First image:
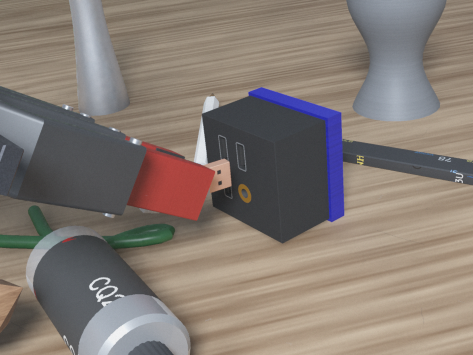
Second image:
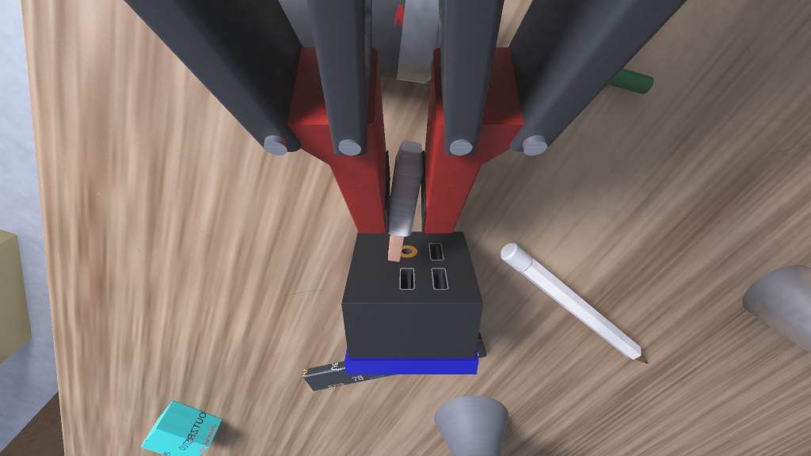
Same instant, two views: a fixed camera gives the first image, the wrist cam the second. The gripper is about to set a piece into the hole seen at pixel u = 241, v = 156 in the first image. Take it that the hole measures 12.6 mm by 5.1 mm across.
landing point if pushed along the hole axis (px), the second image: (394, 275)
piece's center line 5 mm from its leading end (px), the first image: (218, 175)
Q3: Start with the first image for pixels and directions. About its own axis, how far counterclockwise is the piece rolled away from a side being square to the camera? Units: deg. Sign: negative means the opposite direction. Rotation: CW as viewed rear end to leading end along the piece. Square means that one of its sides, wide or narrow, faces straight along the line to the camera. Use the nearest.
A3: -28
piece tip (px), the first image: (228, 172)
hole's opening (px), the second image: (407, 278)
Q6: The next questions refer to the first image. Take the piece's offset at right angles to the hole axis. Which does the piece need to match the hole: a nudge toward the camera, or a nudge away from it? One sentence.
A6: It needs a nudge away from the camera.
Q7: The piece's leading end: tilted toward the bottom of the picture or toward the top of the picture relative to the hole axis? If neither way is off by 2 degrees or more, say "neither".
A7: down
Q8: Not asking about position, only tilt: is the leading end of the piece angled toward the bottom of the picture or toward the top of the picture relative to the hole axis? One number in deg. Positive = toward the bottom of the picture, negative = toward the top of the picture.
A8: +5
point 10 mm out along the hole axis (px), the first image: (223, 164)
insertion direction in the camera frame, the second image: [0.00, 0.86, 0.52]
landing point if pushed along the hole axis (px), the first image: (248, 163)
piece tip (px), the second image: (394, 252)
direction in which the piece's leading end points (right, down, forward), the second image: [-0.15, 0.83, 0.53]
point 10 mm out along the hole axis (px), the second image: (407, 258)
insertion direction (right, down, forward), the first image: [0.77, -0.35, 0.53]
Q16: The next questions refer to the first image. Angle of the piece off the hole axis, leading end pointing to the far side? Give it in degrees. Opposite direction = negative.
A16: -7
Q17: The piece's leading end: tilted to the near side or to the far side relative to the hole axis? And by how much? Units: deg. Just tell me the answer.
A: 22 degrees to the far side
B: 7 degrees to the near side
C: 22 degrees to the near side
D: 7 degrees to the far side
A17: B
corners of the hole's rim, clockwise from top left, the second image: (400, 268), (413, 268), (413, 288), (400, 288)
